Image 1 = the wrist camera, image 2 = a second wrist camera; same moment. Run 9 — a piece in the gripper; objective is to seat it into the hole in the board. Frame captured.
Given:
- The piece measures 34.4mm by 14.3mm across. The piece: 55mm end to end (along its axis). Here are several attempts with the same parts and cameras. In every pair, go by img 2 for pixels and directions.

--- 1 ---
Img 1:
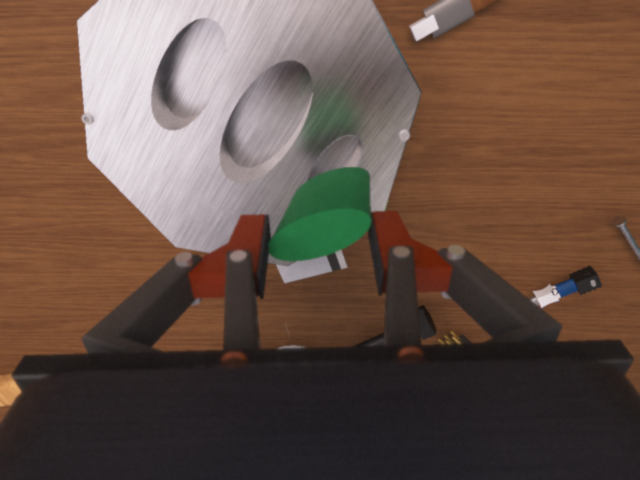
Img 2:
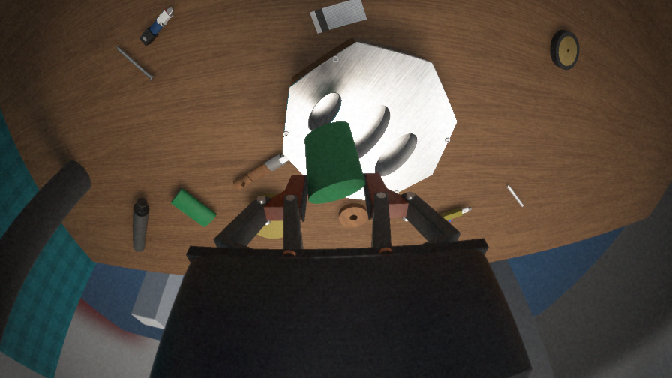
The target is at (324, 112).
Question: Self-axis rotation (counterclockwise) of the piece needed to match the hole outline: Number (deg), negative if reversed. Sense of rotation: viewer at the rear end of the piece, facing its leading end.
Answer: +34.3
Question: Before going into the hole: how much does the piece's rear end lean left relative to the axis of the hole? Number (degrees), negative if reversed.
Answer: -4.3
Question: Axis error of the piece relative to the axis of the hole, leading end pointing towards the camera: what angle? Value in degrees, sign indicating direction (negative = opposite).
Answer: +9.6
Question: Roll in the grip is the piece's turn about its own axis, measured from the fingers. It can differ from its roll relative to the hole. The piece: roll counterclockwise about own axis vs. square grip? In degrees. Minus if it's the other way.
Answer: +20.2
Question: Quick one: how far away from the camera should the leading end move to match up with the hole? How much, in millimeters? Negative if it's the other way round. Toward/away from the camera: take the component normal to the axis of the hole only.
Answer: -3.7
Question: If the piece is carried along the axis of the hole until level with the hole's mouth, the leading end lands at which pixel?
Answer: (326, 117)
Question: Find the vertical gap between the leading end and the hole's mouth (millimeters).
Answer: 27.6 mm

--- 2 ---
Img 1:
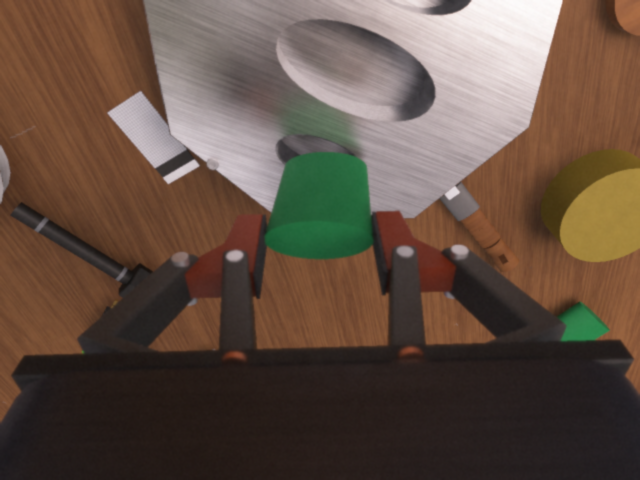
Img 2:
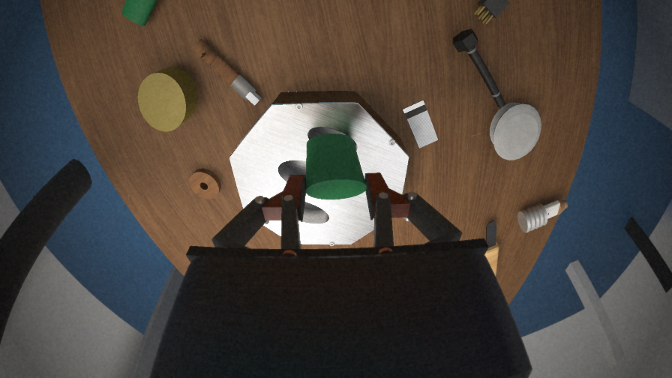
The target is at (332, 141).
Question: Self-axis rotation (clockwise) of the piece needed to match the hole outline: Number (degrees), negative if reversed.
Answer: +23.4
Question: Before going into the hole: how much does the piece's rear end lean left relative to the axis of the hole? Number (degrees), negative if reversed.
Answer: -5.5
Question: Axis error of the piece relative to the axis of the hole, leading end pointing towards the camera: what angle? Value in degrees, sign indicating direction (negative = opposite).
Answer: +1.5
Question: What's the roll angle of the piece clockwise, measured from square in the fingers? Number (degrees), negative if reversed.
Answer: 0.0
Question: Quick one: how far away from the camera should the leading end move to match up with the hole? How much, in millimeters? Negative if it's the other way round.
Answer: +1.2
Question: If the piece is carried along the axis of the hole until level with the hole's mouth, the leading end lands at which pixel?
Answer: (330, 139)
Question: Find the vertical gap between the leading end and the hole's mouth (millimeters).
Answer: 4.5 mm

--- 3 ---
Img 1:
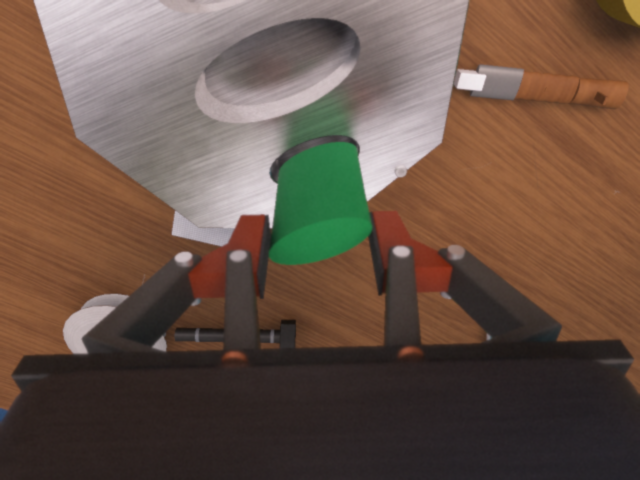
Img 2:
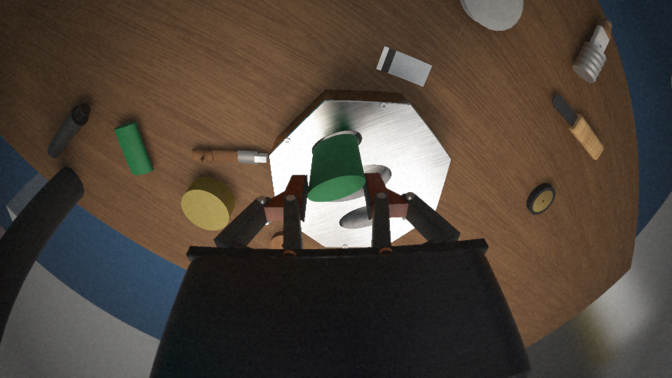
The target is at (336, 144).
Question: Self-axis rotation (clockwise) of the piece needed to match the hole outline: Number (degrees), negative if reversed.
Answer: 0.0
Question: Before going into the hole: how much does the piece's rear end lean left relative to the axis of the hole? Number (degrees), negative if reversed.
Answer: 0.0
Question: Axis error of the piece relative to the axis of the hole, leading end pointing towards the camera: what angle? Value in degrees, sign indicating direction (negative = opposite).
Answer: 0.0
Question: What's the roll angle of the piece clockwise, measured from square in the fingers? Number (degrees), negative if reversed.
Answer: -20.1
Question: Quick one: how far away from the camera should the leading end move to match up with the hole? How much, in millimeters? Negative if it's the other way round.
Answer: +0.1
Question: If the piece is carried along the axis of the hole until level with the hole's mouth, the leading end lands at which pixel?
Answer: (334, 144)
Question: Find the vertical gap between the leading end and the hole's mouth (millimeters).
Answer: 0.7 mm

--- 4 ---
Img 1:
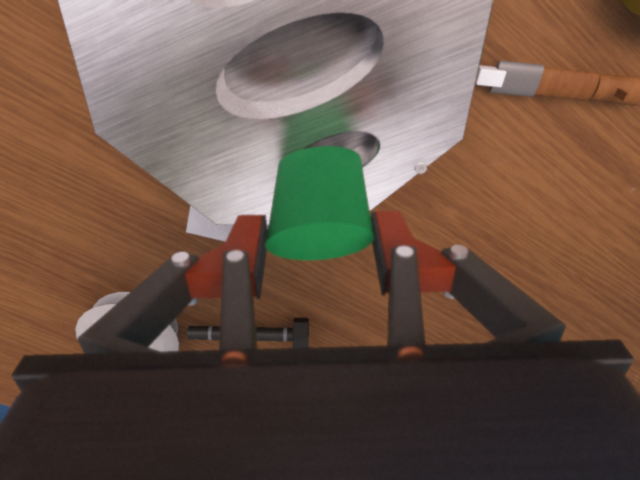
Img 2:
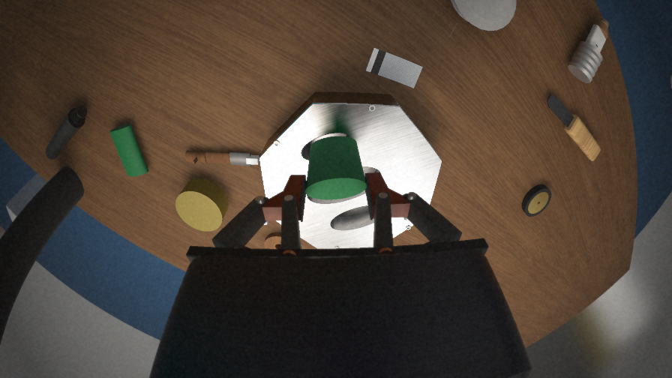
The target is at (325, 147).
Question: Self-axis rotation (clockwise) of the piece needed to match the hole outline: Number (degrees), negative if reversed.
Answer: -15.0
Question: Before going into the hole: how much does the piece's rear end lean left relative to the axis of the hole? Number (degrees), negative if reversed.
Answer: -0.9
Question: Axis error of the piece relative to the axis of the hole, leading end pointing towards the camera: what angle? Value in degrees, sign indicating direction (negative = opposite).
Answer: -0.1
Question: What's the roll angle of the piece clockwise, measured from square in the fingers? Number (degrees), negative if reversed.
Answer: -5.1
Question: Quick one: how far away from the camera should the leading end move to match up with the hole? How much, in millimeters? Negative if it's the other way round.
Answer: +1.9
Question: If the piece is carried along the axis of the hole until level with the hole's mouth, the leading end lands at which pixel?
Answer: (333, 144)
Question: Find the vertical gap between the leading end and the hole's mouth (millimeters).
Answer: 0.4 mm

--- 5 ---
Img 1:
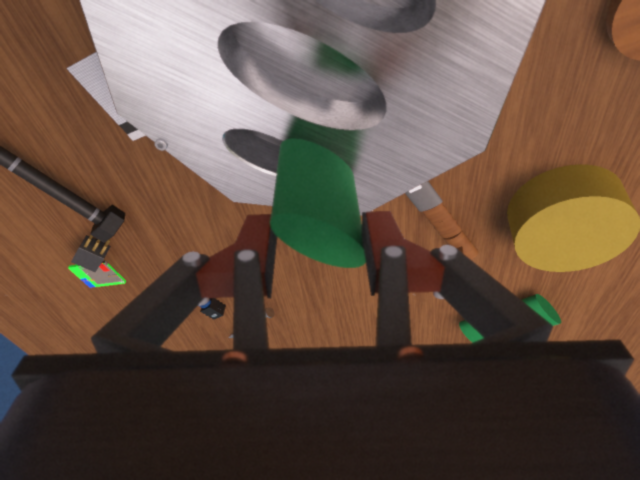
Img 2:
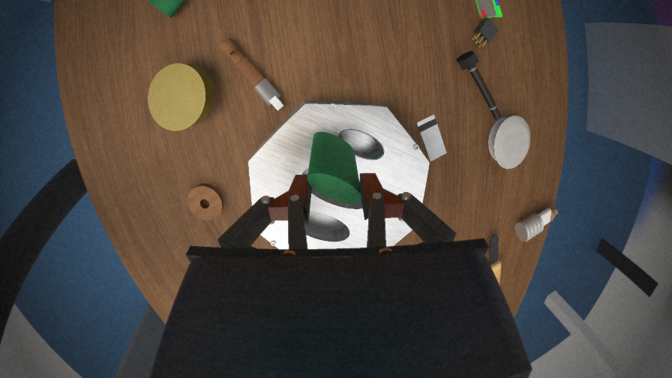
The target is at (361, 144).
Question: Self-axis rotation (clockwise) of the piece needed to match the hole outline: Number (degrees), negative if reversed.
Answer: -4.8
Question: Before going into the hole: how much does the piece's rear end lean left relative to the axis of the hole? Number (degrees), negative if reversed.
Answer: +6.3
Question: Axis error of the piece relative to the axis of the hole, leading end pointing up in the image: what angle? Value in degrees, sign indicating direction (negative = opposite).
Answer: +13.0
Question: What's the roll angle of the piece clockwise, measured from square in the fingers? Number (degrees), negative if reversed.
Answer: +31.9
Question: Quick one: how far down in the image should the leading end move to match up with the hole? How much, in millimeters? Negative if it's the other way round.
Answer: +0.8
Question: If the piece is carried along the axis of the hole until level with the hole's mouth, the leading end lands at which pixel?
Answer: (334, 144)
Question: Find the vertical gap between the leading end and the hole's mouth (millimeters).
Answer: 2.0 mm

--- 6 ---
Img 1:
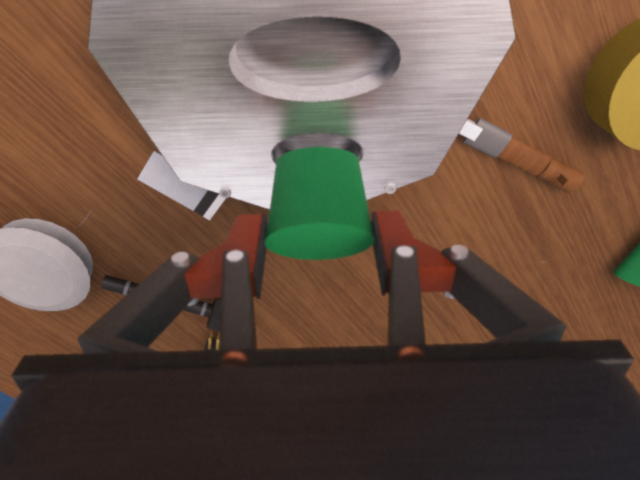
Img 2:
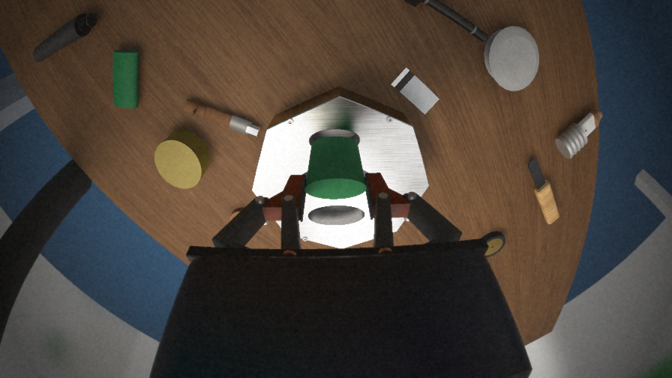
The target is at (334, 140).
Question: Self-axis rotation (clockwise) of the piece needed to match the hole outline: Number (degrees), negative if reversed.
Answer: 0.0
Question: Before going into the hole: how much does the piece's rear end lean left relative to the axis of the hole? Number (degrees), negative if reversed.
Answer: 0.0
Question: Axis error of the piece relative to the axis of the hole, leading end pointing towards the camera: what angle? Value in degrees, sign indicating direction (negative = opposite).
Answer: 0.0
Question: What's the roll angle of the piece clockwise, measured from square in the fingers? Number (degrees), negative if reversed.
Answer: 0.0
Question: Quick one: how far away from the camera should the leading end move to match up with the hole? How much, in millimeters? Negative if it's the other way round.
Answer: 0.0
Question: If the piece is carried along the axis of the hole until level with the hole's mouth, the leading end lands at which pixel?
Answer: (334, 140)
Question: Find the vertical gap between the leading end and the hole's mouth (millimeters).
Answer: 8.0 mm
